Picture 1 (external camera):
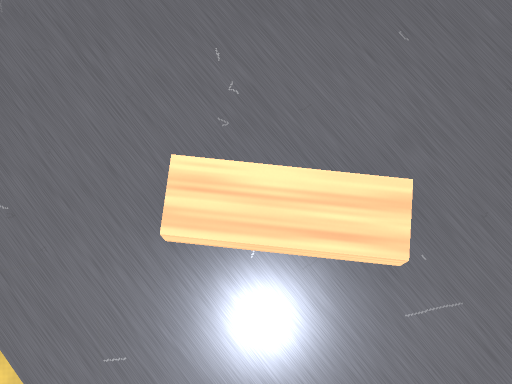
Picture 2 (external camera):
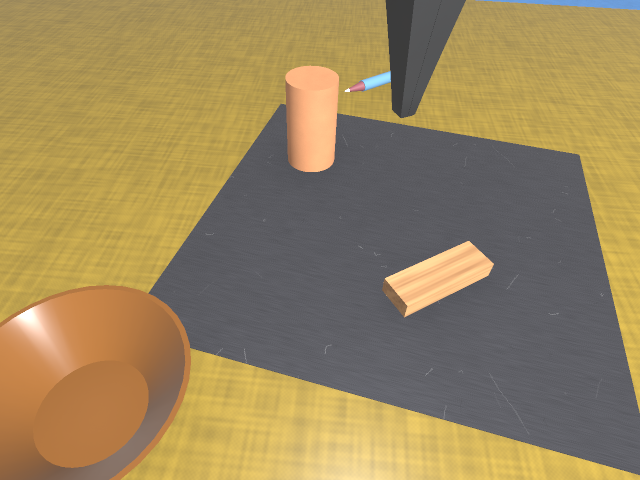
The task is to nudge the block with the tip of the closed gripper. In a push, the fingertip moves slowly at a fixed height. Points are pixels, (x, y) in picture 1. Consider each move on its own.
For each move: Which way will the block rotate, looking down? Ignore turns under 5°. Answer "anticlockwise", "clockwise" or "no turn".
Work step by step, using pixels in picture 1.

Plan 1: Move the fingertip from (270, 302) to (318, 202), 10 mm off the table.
Center of mass: (286, 210)
Looking along the push, its line passes 9 mm right of the center of mass.
Pushing on the right turns it counterclockwise.
Answer: anticlockwise

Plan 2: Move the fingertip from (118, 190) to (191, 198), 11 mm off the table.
Center of mass: (286, 210)
The line of the push goes through the center of mass.
That leaves almost no lever to turn it.
Answer: no turn

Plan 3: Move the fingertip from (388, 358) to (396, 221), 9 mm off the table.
Center of mass: (286, 210)
Looking along the push, its line passes 41 mm right of the center of mass.
Pushing on the right turns it counterclockwise.
Answer: anticlockwise
